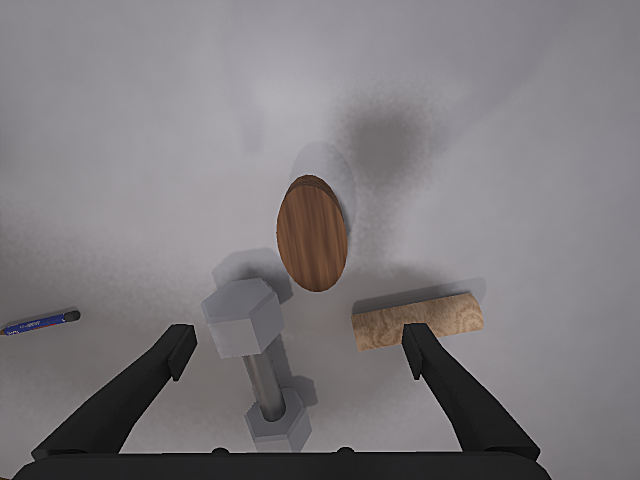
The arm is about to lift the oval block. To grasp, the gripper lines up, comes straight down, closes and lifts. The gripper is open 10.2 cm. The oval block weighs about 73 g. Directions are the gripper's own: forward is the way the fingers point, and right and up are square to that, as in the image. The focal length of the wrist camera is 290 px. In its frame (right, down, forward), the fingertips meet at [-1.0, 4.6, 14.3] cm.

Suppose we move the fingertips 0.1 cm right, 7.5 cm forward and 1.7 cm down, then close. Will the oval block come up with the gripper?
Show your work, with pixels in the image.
Open fingertips: [239, 282] and [374, 281]
Their height above the table: 4.0 cm
Way in: clear.
Between the pads: nothing. They close 0.3 cm short of it.
Answer: No.

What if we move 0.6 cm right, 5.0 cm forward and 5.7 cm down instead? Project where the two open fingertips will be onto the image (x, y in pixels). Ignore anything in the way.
[244, 347] and [384, 346]

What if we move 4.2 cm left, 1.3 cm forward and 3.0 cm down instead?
[140, 359] and [317, 359]
